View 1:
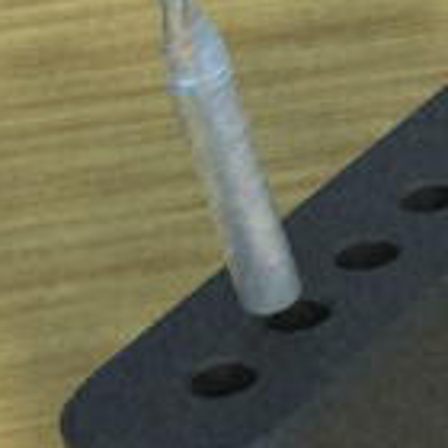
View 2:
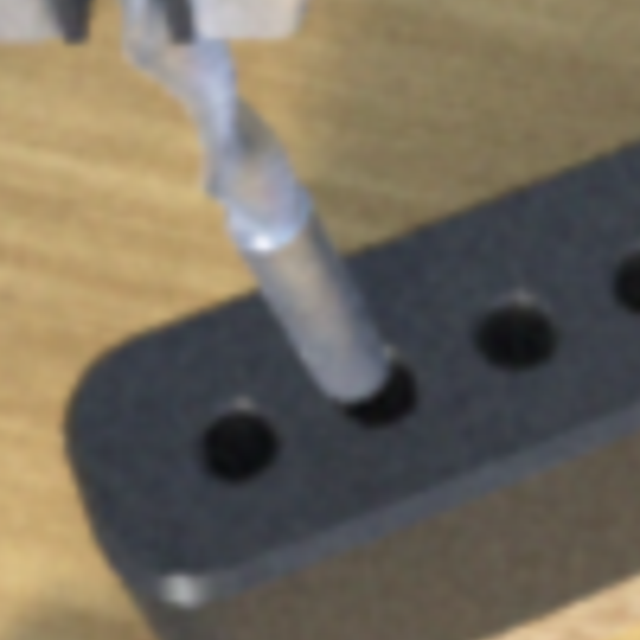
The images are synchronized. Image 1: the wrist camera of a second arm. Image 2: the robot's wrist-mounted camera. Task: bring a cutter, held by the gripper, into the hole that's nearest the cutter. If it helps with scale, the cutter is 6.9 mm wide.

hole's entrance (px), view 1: (296, 311)
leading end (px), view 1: (272, 299)
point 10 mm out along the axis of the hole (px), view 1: (280, 232)
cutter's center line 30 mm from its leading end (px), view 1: (197, 69)
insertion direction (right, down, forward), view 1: [0.24, 0.87, 0.43]
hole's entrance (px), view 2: (378, 387)
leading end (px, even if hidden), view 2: (353, 368)
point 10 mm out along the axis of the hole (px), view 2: (366, 336)
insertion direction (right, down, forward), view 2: [0.06, 0.57, 0.82]
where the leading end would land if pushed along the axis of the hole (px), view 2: (356, 378)
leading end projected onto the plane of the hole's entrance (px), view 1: (275, 315)
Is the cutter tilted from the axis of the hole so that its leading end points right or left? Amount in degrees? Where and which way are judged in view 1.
right, 5 deg
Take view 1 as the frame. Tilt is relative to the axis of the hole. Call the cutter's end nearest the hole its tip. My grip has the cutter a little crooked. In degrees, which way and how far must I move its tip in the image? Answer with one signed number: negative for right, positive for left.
5°
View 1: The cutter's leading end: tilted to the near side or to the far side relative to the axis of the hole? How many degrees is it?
far side, 5 deg
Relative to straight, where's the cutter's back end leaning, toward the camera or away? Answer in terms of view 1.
It's leaning toward the camera.
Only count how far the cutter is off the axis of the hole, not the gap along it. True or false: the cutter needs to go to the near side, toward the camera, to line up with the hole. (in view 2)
True
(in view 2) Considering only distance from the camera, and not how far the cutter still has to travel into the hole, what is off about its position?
It is too far from the camera
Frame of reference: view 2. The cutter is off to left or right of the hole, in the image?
Left
